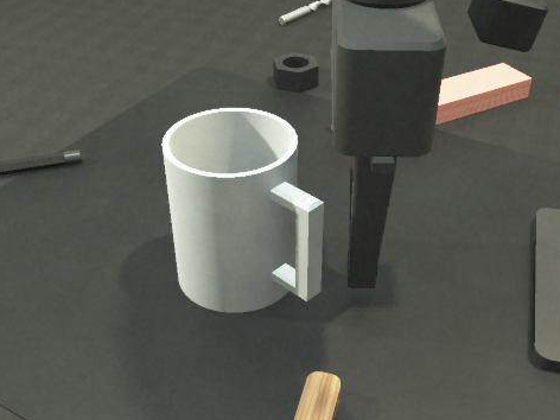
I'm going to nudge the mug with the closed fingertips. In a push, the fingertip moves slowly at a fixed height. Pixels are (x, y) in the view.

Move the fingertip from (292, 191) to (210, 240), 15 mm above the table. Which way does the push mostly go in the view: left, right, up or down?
left

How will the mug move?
It slides, and turns counterclockwise by about 50° (seen from above).
